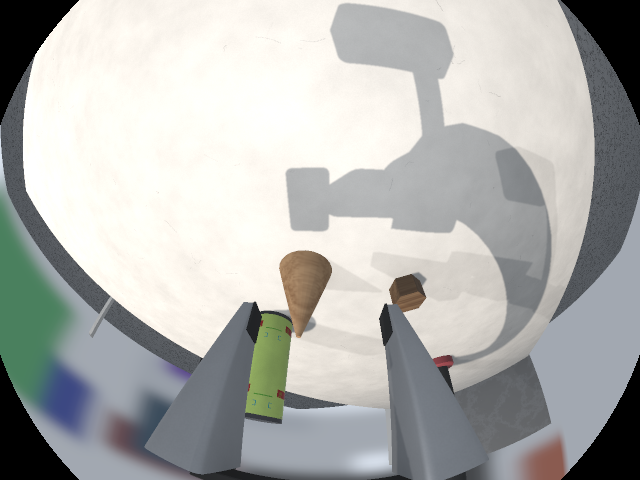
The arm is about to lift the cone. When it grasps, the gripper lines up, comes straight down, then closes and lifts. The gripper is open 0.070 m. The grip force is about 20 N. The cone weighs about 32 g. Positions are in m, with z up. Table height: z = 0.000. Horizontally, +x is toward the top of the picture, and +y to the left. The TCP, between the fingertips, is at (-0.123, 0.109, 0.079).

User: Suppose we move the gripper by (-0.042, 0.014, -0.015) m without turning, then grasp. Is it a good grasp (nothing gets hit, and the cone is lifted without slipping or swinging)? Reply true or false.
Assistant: true
